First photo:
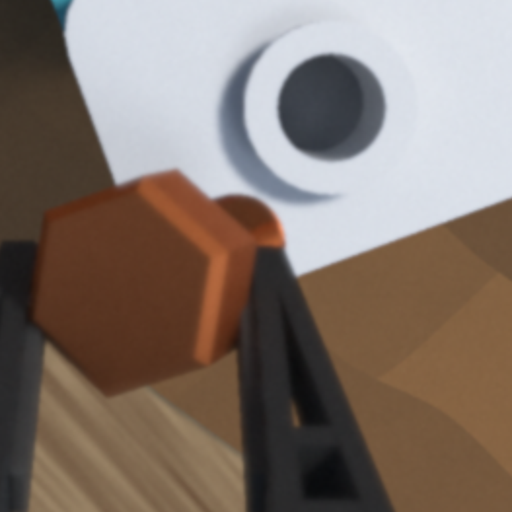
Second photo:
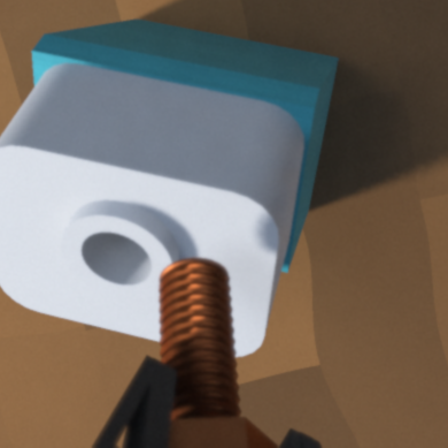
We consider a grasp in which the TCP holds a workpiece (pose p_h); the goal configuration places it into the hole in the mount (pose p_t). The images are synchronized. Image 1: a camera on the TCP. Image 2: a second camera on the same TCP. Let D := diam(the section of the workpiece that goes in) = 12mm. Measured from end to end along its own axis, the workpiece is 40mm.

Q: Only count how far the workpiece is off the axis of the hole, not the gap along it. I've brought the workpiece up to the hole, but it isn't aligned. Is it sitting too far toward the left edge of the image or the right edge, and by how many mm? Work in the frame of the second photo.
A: The right edge, 13.6 mm
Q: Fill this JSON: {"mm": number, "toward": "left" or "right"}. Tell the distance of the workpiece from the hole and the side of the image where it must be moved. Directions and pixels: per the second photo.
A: {"mm": 13.6, "toward": "left"}
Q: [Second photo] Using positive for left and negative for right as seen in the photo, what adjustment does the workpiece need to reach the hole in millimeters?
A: +13.6 mm
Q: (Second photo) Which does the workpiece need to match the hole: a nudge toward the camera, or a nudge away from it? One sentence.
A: It needs a nudge away from the camera.
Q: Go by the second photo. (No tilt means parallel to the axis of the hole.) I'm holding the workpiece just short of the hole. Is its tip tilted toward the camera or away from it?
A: Toward the camera.
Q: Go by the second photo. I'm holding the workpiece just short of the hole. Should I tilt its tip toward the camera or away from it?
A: Away from the camera.
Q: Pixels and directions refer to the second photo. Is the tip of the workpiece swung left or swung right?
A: It's swung left.
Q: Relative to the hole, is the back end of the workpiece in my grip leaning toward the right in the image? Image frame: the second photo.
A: Yes
